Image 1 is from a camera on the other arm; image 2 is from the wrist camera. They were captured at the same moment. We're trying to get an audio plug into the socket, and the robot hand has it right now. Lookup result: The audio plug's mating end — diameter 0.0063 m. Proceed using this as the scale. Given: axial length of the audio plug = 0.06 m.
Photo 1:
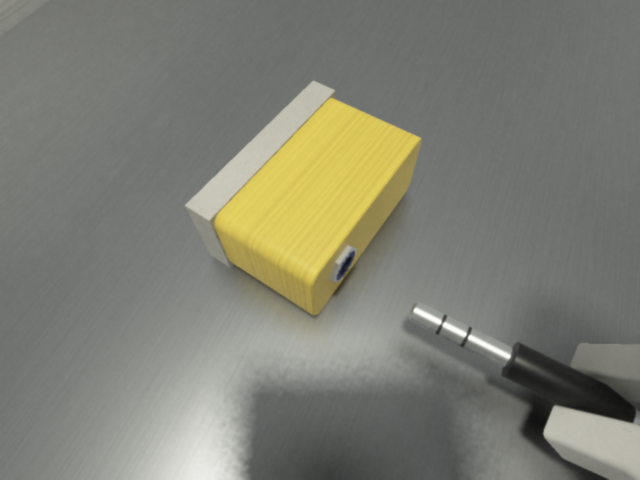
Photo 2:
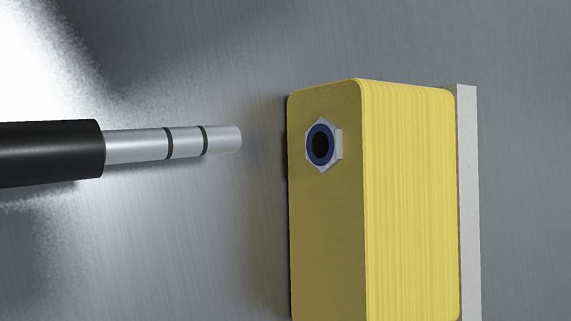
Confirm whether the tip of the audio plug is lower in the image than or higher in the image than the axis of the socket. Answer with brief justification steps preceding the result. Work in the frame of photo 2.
Tip at [237, 138], socket at [319, 144]
Gap along the axis ≈ 24.4 mm
Pushed straight in, it lands at [319, 138]
Its miss has a component of 6.1 px toward the top of the picture
Scale that way ≈ 3.91 px/mm
Offset = 6.1 / 3.91 = 1.6 mm
Answer: higher

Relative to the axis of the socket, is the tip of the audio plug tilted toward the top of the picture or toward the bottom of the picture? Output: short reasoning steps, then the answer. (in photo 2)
Tip at [237, 138]
30 mm back along its center line: [95, 148]
If it were straight, that would be at [93, 136]
The difference has a component of 11.5 px toward the bottom of the picture
At about 5.52 px/mm, that's 11.5 / 5.52 = 2.1 mm
Its rear end leans asin(2.1 / 30) = 4° that way, so its tip points toward the top of the picture
Answer: up
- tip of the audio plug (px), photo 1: [411, 309]
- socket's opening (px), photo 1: [345, 265]
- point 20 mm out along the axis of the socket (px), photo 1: [400, 298]
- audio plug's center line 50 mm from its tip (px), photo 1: [585, 396]
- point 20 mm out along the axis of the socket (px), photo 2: [253, 145]
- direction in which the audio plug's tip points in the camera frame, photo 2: [0.79, -0.09, 0.61]
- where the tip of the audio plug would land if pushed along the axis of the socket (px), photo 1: [343, 269]

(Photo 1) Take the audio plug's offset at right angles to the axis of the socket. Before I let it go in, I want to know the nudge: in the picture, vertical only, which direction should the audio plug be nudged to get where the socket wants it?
Up

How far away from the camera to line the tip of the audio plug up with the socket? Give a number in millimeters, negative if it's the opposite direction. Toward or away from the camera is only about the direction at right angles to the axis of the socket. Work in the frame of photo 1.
0.7

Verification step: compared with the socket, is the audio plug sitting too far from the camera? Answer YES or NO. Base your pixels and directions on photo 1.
NO
